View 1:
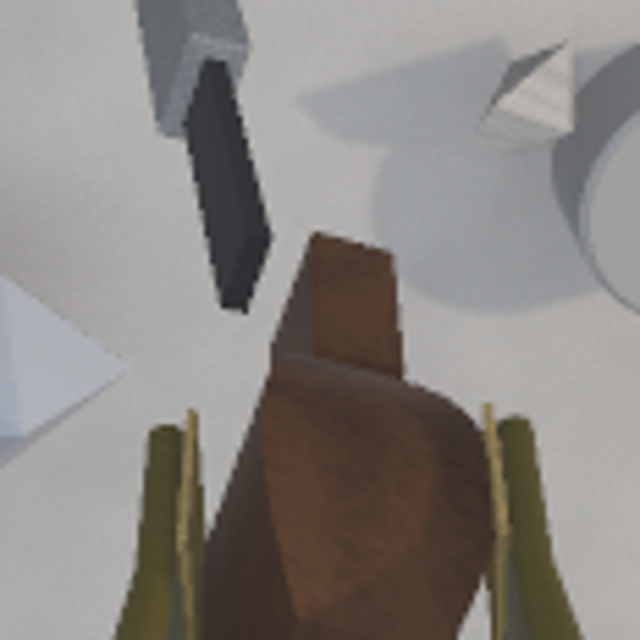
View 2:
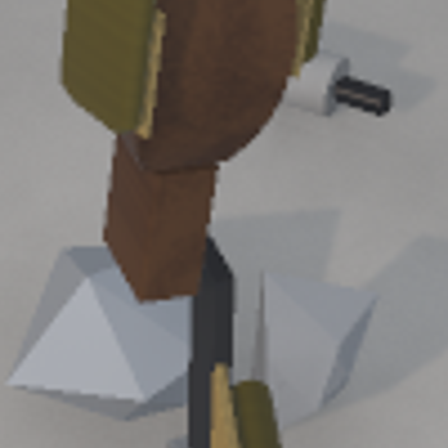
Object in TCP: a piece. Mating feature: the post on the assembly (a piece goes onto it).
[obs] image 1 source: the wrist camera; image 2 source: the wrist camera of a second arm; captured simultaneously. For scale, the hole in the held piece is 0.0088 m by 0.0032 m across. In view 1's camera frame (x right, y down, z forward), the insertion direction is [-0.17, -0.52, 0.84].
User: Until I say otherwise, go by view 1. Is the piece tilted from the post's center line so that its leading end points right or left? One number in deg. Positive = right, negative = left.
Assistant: 7.5
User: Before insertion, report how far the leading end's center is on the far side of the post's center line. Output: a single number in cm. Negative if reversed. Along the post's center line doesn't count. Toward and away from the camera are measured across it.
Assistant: 0.47
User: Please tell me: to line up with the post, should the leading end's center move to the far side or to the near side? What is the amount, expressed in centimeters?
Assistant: Near side, 0.47 cm
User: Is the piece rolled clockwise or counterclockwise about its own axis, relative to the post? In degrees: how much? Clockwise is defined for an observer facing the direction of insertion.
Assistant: Counterclockwise, 0.2 degrees
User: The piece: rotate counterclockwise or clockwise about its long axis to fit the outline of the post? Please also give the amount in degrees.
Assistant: Clockwise, 0.2 degrees
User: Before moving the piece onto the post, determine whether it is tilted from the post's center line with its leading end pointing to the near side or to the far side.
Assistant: Far side
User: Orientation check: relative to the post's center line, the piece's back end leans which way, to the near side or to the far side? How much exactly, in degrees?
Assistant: Near side, 2.0 degrees
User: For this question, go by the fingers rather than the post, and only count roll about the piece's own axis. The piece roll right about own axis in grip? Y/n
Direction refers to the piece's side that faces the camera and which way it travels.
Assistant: Yes
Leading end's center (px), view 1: [331, 301]
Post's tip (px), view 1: [246, 274]
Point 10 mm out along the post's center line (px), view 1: [260, 332]
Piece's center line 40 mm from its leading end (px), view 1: [341, 577]
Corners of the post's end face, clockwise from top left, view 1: [246, 232], [273, 238], [246, 314], [220, 308]
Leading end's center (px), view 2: [149, 266]
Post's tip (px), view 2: [213, 258]
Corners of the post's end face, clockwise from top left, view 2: [191, 240], [211, 235], [235, 277], [216, 282]
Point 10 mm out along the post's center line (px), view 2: [215, 198]
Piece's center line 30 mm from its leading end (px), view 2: [178, 65]
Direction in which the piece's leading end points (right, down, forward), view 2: [-0.08, 0.78, 0.62]
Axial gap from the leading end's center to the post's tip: 0.08 cm
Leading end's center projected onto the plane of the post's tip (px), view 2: [149, 271]
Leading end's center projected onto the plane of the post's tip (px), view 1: [329, 296]
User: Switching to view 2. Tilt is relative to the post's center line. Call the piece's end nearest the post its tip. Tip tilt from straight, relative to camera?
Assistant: 4.7° toward the camera.
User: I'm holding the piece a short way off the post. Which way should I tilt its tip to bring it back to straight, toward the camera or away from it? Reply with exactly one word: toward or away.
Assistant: away
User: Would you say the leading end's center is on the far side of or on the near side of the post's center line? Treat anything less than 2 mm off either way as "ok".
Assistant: Near side
